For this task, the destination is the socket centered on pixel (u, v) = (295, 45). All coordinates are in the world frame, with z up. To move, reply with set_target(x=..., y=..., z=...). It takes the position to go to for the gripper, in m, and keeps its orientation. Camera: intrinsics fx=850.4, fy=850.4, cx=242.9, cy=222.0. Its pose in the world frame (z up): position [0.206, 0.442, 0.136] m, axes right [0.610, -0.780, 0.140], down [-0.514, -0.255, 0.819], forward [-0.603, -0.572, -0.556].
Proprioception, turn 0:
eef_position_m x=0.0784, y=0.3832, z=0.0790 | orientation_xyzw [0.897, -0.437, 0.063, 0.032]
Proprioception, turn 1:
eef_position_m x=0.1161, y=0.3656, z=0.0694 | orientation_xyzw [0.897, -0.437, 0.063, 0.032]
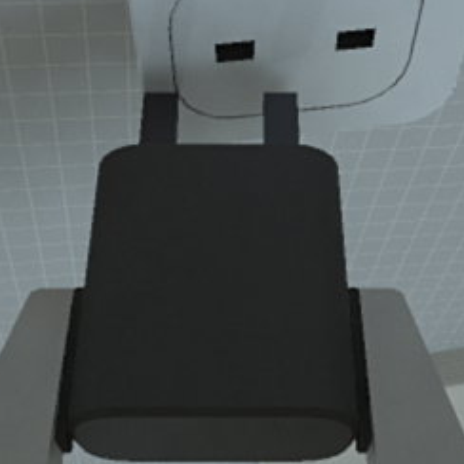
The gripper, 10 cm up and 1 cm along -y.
set_target(x=0.1161, y=0.3556, z=0.1694)
